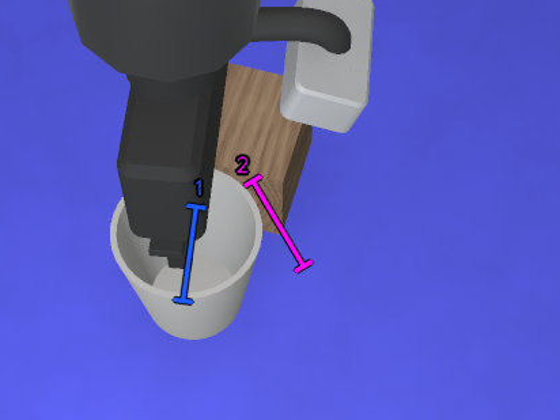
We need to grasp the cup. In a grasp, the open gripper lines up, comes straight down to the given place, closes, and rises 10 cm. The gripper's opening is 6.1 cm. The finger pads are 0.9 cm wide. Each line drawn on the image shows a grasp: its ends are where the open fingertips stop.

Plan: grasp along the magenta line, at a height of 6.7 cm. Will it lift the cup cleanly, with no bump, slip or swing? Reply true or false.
false
